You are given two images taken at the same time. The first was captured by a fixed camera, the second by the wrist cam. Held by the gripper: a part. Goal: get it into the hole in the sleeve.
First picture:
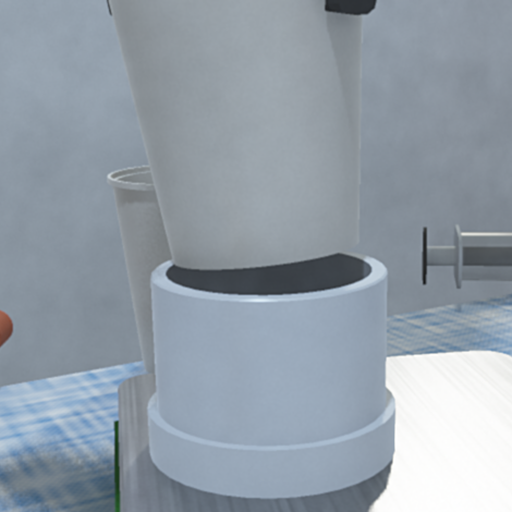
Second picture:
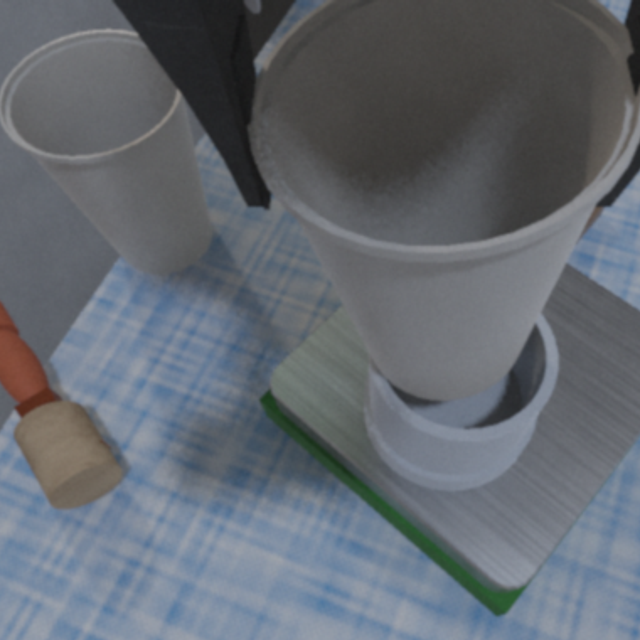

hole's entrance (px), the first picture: (268, 269)
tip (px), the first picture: (266, 251)
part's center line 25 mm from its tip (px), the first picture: (252, 132)
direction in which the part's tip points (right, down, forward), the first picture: [0.11, 0.98, 0.17]
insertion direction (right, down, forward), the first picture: [0.02, 0.97, 0.24]
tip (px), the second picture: (444, 329)
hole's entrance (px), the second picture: (463, 351)
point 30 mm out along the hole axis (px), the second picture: (482, 281)
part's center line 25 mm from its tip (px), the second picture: (443, 270)
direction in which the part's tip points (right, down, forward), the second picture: [0.11, 0.38, 0.92]
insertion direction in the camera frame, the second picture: [0.00, 0.39, 0.92]
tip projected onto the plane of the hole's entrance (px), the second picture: (443, 334)
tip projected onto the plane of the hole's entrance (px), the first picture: (266, 261)
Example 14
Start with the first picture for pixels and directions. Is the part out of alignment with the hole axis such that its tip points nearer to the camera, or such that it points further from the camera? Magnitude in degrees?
4° nearer
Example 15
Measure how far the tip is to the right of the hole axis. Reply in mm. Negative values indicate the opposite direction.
-0.5
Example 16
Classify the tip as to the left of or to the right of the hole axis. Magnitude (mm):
0.5 mm left
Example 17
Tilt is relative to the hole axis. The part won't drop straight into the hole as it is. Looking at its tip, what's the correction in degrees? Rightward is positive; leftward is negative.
-5°
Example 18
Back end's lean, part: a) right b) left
b
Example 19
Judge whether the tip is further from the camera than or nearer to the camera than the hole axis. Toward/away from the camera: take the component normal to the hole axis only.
further
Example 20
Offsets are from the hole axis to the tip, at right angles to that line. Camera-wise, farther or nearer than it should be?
Farther
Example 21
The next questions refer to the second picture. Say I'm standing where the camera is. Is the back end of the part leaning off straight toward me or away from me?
Toward
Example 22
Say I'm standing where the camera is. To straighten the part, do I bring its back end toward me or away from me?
Away
